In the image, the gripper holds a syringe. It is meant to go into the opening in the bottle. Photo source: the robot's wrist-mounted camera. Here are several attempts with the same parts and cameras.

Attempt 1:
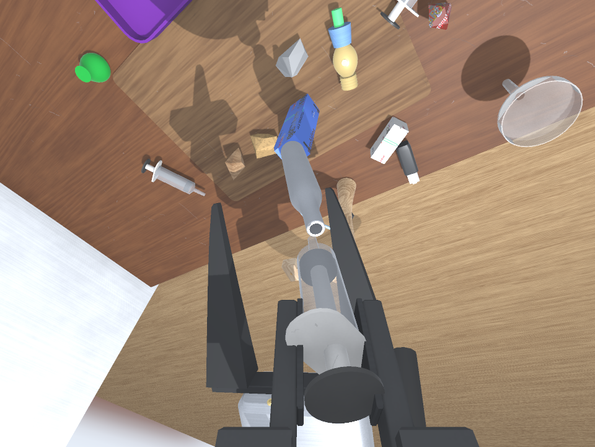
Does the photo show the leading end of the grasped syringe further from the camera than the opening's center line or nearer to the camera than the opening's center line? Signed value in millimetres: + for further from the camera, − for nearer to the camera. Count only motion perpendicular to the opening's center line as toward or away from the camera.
-1
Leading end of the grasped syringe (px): (312,239)
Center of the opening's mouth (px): (315,228)
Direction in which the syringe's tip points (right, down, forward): [-0.06, -0.45, 0.89]

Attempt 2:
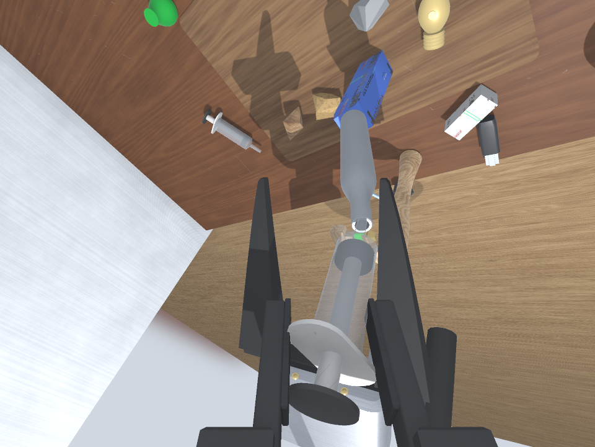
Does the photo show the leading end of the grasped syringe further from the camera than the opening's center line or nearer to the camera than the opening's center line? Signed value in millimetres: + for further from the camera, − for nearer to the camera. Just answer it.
-3
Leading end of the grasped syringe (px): (362,220)
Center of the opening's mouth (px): (361,225)
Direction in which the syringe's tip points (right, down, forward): [0.29, -0.63, 0.72]

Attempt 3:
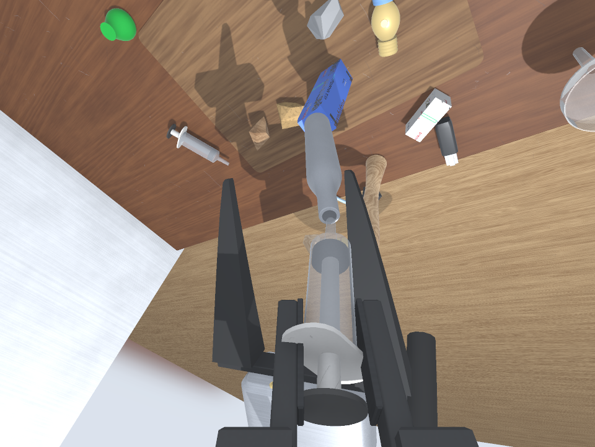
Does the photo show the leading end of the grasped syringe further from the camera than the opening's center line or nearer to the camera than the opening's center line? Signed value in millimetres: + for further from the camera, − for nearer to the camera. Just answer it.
3
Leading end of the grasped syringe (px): (330,220)
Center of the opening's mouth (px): (329,216)
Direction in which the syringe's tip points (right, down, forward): [0.09, -0.62, 0.78]

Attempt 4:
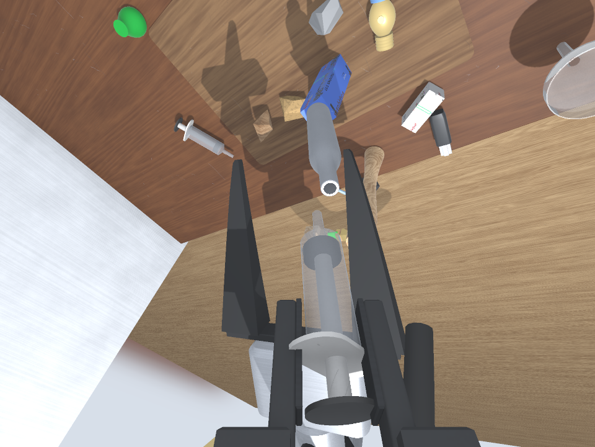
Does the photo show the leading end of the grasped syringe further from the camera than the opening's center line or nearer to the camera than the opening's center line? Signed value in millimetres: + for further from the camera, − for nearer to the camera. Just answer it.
-2
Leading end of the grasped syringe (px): (316,213)
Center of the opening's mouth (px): (330,188)
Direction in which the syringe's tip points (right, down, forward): [-0.04, -0.69, 0.72]

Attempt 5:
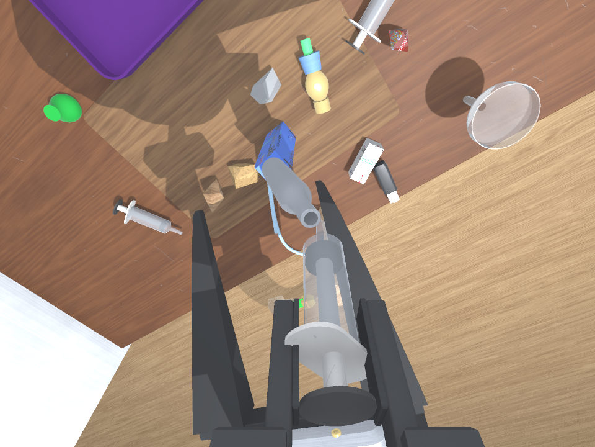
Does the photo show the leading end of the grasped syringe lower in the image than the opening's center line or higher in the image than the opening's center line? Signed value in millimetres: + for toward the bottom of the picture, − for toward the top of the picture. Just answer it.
2
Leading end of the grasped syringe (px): (320,223)
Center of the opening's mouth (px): (310,218)
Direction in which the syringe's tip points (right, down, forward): [0.00, -0.60, 0.80]

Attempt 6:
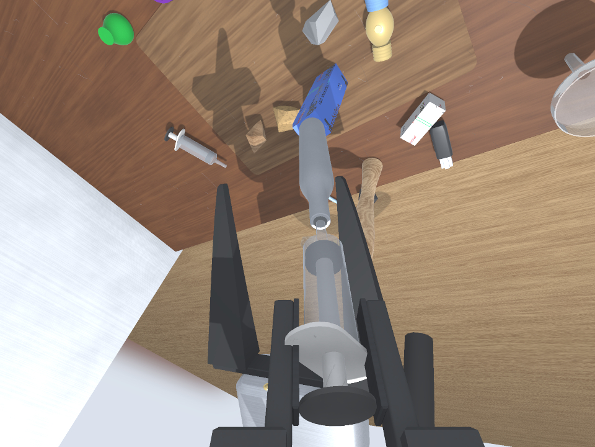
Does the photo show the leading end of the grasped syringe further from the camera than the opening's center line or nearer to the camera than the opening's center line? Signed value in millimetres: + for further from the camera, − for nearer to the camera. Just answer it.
0
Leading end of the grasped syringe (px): (320,223)
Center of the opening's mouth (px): (320,222)
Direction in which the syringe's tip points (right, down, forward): [0.00, -0.60, 0.80]

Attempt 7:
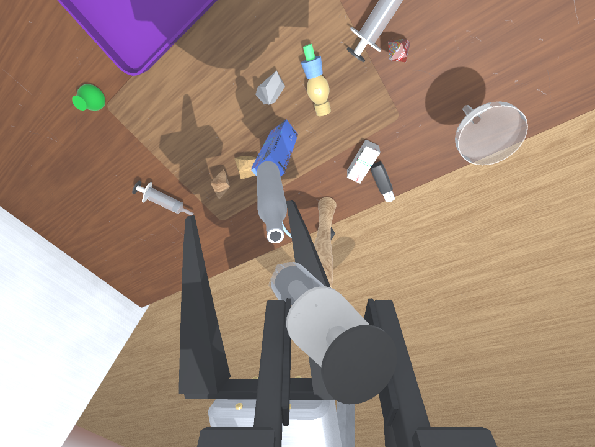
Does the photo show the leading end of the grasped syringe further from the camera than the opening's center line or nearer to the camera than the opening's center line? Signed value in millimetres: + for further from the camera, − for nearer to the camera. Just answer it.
3
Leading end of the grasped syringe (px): (279,268)
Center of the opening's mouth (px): (275,236)
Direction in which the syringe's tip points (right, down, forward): [-0.31, -0.17, 0.94]
